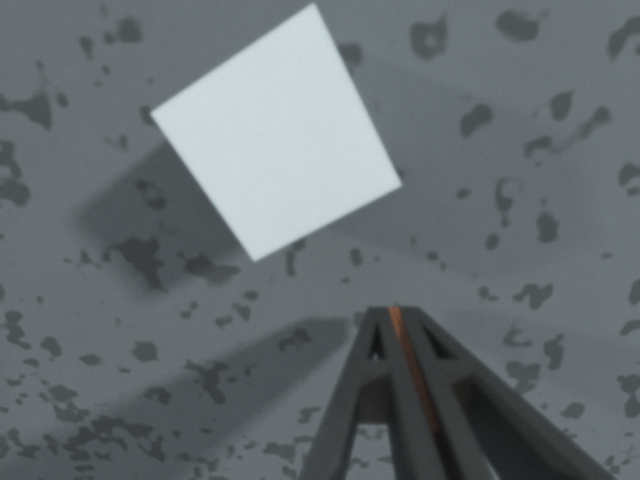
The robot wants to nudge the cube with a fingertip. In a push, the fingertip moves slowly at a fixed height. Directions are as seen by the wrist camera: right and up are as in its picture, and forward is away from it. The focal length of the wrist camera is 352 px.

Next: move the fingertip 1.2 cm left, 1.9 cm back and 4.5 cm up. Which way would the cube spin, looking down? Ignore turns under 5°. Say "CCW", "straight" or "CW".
CCW

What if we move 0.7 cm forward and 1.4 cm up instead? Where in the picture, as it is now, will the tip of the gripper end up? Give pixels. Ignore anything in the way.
[386, 265]
